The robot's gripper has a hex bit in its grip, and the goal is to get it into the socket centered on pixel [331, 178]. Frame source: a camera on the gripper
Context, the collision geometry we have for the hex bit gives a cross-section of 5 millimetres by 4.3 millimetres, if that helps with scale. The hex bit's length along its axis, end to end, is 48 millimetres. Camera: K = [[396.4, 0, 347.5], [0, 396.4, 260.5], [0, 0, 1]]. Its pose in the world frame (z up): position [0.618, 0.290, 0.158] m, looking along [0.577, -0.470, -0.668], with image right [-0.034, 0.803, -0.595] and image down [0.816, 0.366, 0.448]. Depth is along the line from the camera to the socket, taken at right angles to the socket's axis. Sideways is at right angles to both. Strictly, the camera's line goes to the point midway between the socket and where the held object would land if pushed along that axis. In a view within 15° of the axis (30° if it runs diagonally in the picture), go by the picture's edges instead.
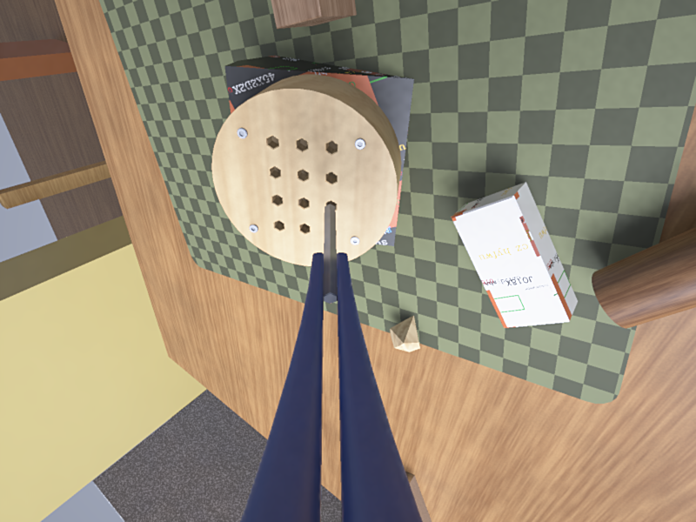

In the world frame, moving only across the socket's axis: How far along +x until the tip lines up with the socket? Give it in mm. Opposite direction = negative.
-6
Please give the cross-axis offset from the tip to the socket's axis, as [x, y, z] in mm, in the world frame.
[-5.9, -2.4, 1.2]
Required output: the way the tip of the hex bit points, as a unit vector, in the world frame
[-0.11, -0.62, -0.77]
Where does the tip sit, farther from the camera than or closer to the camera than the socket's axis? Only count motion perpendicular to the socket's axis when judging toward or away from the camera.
farther
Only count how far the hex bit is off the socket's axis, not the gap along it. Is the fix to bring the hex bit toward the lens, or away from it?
Toward the lens, 4 mm.
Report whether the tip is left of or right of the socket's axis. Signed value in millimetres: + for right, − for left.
+5
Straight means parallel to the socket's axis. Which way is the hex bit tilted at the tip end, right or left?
Left
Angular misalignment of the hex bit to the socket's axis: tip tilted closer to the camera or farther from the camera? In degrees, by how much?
closer, 1°
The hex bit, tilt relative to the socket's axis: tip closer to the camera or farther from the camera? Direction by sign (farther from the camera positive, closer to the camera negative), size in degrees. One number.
-1
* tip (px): (329, 208)
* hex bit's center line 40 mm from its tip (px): (330, 280)
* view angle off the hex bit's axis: 34°
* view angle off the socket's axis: 26°
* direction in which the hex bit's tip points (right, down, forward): [-0.04, -0.66, 0.75]
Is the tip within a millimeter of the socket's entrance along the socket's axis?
no
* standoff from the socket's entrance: 15 mm
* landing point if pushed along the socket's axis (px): (337, 192)
